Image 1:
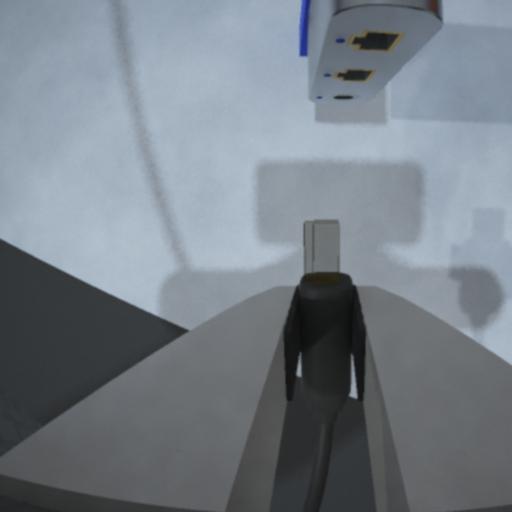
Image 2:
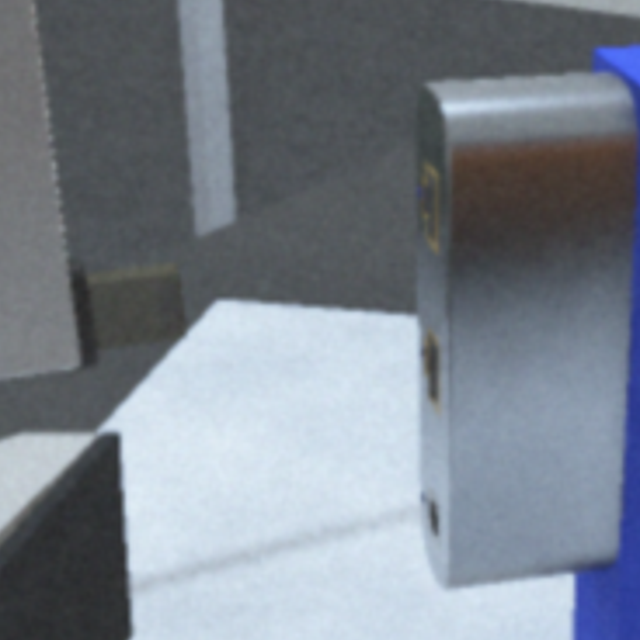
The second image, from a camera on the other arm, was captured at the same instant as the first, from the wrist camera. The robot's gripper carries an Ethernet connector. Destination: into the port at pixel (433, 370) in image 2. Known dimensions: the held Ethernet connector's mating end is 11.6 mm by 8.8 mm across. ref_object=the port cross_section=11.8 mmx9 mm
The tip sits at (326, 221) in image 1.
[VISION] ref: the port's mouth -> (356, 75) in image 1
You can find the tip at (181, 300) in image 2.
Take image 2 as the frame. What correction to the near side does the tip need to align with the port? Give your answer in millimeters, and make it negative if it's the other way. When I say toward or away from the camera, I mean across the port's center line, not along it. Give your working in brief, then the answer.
Image 2: tip at (181, 300), port at (433, 370)
Image 1: tip at (326, 221), port at (356, 75)
Let g be the gap along the axis, d the offset away from image 2's camera, and s the offset downward in image 2
s ≈ -16.0 mm
In image 2 it looks 41.3 mm out along the axis: 0.98 g + 0.21 d + 0.01 s = 41.3
In image 1 it looks -8.1 mm across the axis (right is positive): -0.97 d + 0.24 s = -8.1
Solving: g = 41.4 mm, d = 4.4 mm
Final answer: 4.4
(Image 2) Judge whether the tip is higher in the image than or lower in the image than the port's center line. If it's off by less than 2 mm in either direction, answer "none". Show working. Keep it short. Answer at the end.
Tip at (181, 300), port at (433, 370)
Gap along the axis ≈ 41.4 mm
Pushed straight in, it lands at (419, 279)
Its miss has a component of 91.2 px toward the top of the picture
Scale that way ≈ 5.71 px/mm
Offset = 91.2 / 5.71 = 16.0 mm
Final answer: higher
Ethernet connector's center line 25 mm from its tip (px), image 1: (326, 315)
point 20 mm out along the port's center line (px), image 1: (357, 143)
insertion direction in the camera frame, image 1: [-0.01, -0.98, -0.22]
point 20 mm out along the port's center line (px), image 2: (319, 381)
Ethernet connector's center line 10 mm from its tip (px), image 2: (121, 308)
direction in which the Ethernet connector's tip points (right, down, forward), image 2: [0.96, -0.15, 0.22]
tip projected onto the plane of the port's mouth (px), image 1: (324, 61)
